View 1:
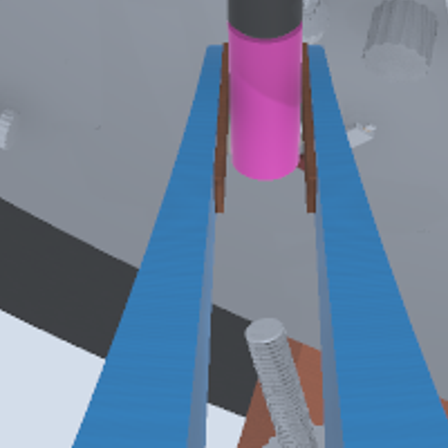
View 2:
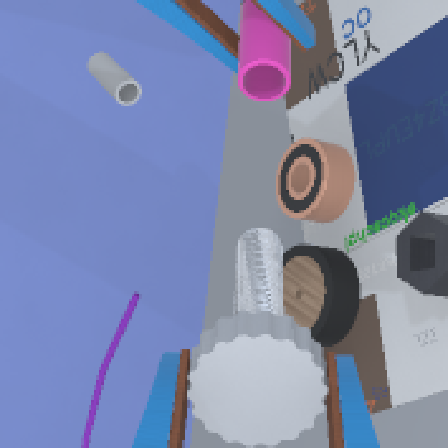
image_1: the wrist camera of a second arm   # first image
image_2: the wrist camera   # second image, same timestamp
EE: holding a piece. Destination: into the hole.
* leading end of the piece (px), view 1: (263, 329)
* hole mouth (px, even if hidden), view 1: (265, 159)
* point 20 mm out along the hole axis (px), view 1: (265, 227)
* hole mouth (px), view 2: (264, 81)
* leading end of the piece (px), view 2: (260, 246)
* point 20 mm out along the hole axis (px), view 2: (263, 132)
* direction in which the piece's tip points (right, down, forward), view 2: [0.01, -0.43, 0.90]
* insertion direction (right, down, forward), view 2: [0.02, -0.71, 0.71]
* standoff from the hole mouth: 57.2 mm
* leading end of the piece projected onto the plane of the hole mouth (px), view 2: (264, 83)
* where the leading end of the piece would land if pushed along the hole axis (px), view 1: (263, 158)
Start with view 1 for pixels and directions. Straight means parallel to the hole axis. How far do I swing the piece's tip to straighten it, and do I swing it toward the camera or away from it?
14.7°, toward the camera
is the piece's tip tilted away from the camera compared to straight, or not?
yes
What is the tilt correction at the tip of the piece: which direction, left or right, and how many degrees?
Right, 12.8°
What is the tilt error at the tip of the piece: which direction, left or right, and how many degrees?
Left, 12.8°
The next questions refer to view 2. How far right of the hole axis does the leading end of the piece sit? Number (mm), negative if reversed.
0.0
